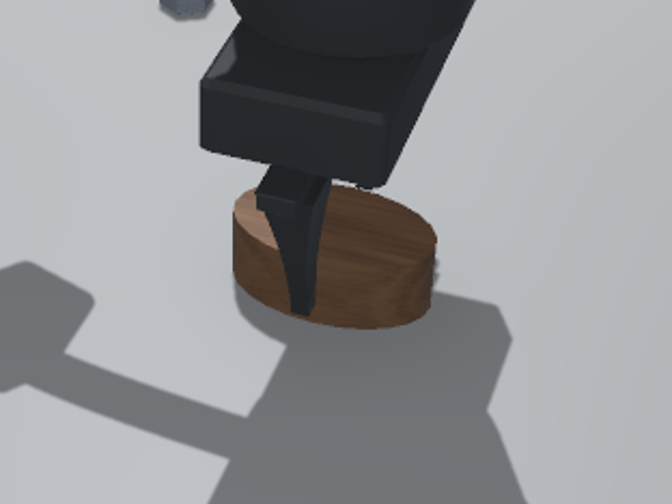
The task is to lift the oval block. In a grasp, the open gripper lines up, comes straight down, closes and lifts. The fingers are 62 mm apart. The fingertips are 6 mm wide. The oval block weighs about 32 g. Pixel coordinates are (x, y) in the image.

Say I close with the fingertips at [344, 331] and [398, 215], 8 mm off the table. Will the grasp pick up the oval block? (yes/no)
yes
